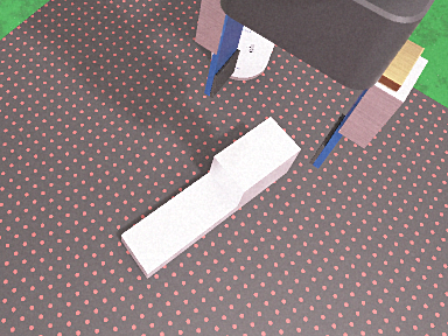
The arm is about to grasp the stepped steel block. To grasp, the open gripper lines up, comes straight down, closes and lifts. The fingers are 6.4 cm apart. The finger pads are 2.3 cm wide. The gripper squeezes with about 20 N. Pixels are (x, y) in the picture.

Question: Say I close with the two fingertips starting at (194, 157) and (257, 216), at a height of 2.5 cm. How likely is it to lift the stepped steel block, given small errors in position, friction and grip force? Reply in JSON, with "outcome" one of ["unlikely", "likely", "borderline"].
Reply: {"outcome": "likely"}
